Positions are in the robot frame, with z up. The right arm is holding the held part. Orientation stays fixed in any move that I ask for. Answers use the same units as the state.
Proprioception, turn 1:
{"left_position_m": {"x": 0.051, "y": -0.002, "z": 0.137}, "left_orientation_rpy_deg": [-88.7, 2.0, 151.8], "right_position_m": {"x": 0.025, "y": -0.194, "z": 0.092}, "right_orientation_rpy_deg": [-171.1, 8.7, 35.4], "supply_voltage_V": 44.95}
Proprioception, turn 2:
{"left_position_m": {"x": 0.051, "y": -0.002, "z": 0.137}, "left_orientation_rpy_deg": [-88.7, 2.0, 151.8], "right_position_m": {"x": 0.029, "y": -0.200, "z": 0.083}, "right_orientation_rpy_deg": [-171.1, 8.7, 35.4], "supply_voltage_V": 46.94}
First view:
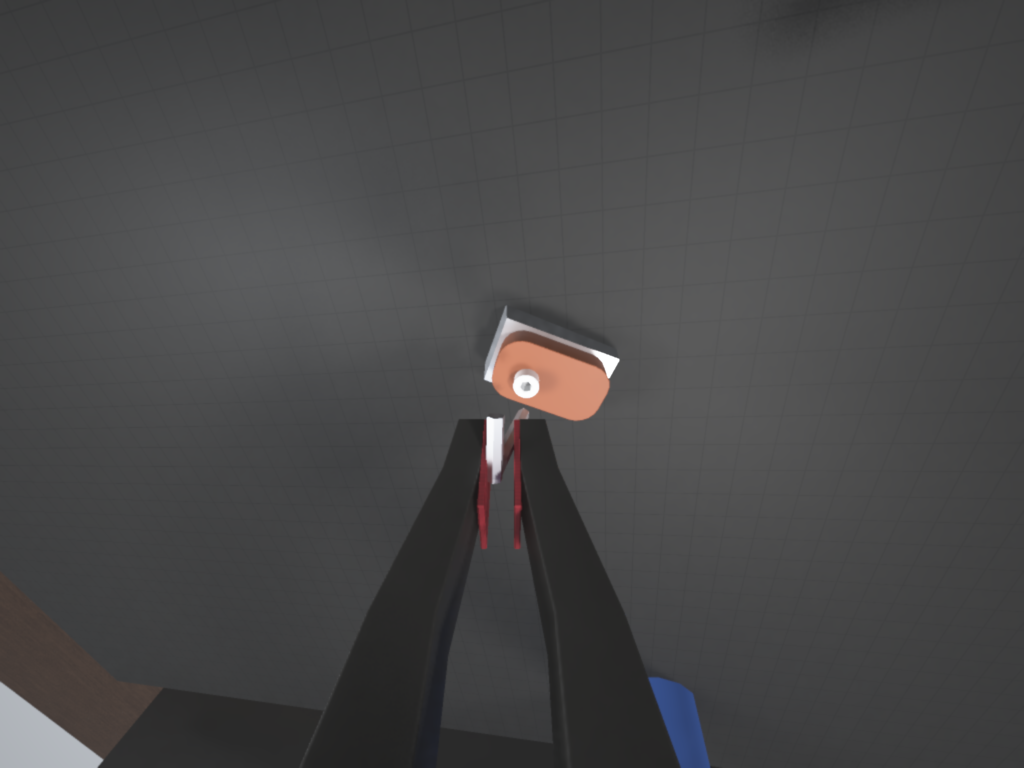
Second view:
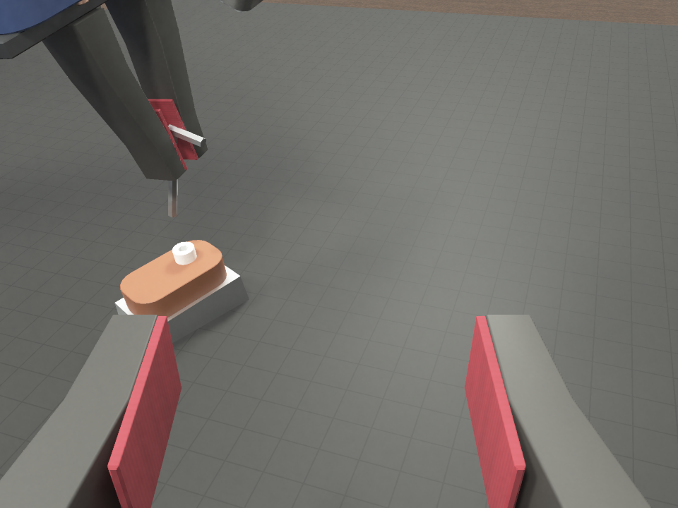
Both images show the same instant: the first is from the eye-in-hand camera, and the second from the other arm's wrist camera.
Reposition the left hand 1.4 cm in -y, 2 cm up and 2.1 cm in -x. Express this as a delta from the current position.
{"x": -0.021, "y": -0.014, "z": 0.020}
